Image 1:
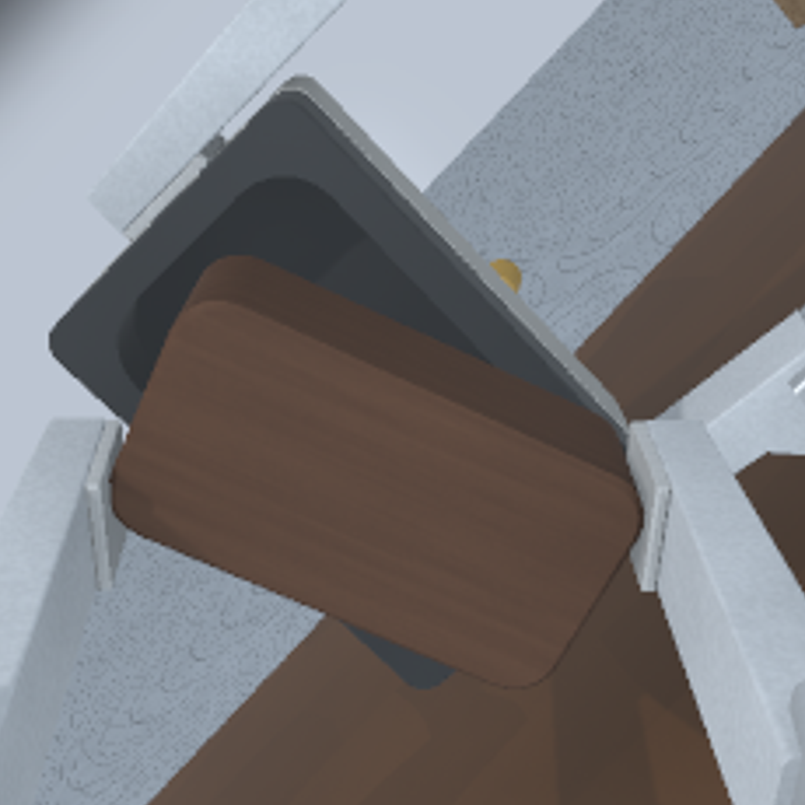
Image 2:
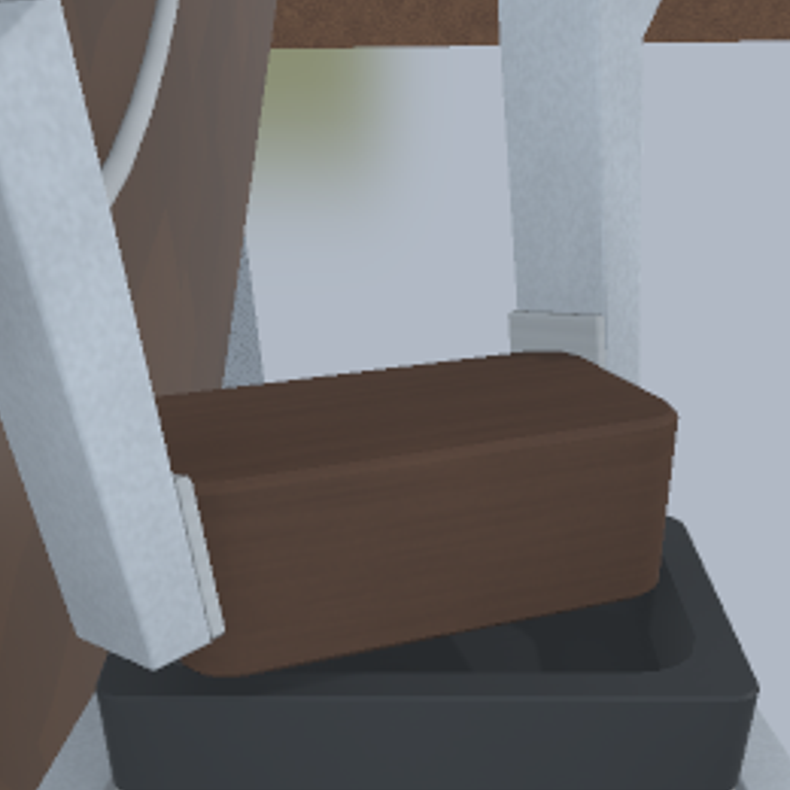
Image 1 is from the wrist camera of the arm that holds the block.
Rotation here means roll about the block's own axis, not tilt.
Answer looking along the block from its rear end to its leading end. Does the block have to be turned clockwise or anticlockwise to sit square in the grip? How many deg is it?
Anticlockwise, 25 deg

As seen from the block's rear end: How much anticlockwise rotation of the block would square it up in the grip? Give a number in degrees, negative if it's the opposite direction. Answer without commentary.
25

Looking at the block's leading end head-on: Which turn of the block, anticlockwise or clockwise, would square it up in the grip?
Clockwise

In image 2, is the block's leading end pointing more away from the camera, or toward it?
Away

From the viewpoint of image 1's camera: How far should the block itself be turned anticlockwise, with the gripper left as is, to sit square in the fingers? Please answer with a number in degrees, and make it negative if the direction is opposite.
25
